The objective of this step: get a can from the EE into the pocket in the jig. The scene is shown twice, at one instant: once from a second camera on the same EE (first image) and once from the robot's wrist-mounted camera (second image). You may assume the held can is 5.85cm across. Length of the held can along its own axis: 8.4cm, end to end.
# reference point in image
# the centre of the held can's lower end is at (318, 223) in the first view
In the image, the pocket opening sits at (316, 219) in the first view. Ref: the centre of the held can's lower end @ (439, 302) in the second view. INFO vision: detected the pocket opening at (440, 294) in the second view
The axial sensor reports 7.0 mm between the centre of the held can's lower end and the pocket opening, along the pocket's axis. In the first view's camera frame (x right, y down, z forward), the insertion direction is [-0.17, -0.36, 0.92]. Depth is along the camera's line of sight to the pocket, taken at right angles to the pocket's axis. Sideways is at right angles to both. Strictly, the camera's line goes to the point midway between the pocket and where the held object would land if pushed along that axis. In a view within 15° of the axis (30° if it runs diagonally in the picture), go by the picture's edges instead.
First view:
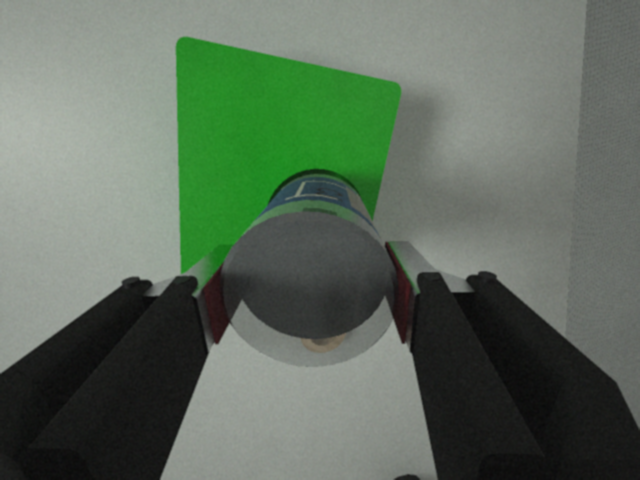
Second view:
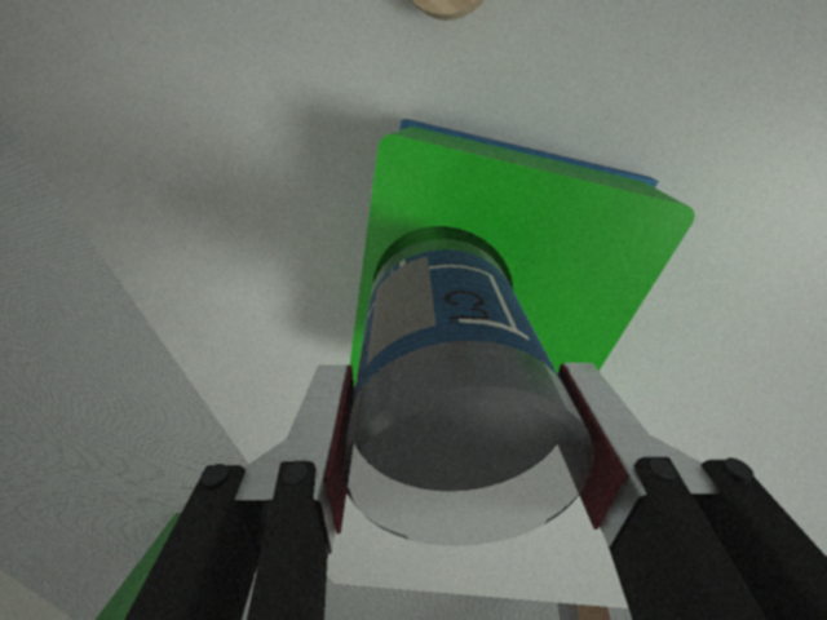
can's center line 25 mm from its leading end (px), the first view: (316, 237)
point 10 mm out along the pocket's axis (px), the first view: (318, 224)
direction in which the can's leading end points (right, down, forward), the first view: [0.03, -0.36, 0.93]
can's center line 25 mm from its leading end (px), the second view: (444, 336)
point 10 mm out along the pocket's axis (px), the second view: (438, 305)
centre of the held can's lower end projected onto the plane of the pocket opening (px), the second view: (440, 294)
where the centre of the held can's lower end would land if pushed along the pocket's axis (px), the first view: (316, 219)
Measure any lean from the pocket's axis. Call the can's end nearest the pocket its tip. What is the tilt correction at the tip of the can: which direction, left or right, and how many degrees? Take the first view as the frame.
Left, 10°
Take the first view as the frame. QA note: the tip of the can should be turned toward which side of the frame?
Left
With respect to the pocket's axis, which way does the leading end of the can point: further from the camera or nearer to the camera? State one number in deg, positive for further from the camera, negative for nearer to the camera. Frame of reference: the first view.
6
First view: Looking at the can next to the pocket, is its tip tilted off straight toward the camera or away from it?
Its tip is tilted off away from the camera.
